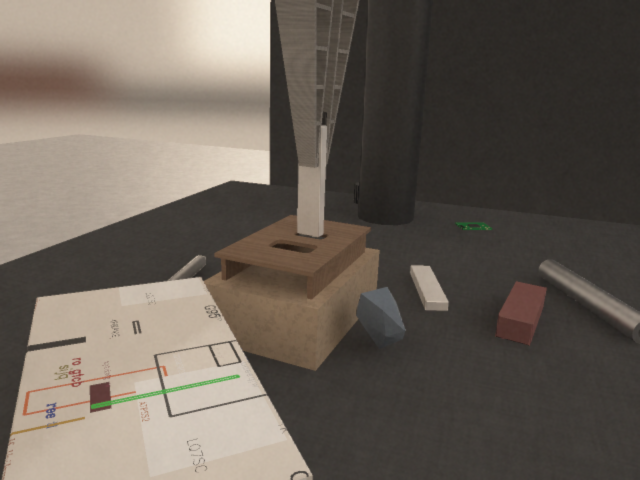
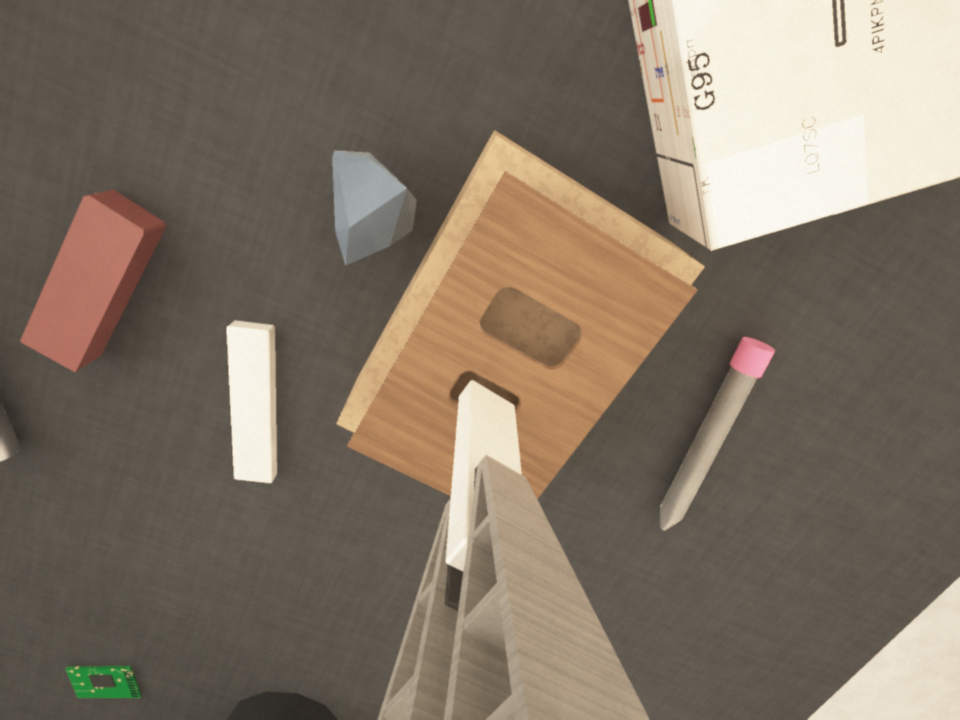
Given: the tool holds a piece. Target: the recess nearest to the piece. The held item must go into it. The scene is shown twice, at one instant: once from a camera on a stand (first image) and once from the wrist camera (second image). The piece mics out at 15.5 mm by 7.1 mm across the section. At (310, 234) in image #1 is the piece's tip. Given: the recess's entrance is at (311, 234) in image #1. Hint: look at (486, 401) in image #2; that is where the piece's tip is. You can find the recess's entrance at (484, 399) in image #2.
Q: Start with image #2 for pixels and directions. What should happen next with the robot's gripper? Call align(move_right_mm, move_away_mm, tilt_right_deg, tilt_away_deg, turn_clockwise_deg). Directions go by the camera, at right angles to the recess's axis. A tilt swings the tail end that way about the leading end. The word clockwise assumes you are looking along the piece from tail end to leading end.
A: align(-0.7, -0.4, 0, 0, -4)
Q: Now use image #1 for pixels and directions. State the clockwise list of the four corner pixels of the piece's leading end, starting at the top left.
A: (298, 233), (302, 231), (322, 235), (318, 237)
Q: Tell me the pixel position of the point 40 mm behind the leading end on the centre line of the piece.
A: (312, 171)
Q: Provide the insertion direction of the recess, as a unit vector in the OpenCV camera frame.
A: [-0.04, 0.95, 0.31]
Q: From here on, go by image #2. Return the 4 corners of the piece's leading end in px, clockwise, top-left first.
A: (472, 381), (512, 405), (501, 420), (461, 396)
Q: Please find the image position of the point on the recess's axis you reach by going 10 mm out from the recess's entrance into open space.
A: (484, 416)
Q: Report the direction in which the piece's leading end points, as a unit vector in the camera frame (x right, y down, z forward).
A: [0.00, -0.40, 0.92]
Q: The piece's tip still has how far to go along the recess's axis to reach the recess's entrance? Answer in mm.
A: 0 mm
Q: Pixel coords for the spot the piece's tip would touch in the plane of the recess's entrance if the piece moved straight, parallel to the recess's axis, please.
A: (486, 400)
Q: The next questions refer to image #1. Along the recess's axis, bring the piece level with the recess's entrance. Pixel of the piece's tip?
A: (310, 234)
